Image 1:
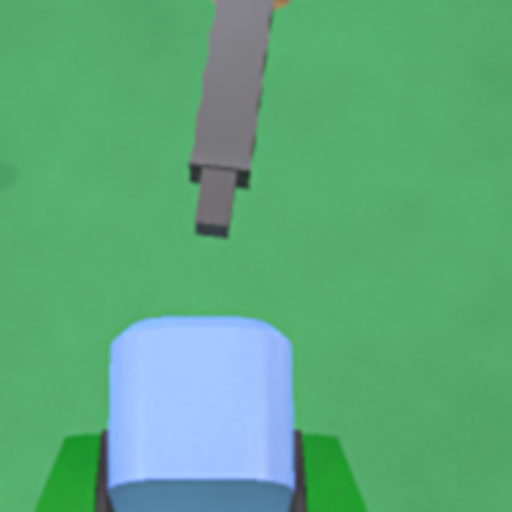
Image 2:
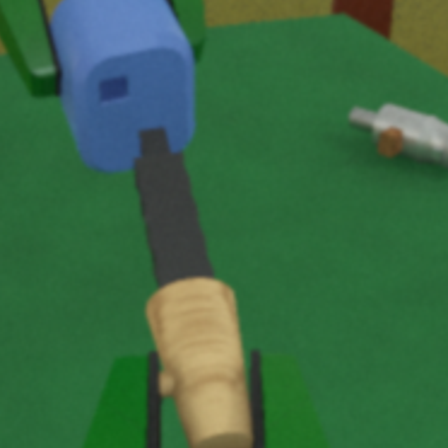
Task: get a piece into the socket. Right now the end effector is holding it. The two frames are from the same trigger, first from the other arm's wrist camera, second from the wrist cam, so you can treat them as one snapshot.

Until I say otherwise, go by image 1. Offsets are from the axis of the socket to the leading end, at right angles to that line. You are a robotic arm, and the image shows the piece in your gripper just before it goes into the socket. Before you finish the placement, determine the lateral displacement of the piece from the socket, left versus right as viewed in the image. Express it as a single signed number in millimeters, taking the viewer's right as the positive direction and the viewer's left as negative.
-2.2 mm
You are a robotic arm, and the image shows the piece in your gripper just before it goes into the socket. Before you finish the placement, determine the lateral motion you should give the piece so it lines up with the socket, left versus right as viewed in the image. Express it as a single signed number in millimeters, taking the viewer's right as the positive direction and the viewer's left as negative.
+2.2 mm
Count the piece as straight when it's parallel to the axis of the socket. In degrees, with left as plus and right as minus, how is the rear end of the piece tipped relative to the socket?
-8°
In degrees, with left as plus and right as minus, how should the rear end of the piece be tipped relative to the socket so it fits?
+8°
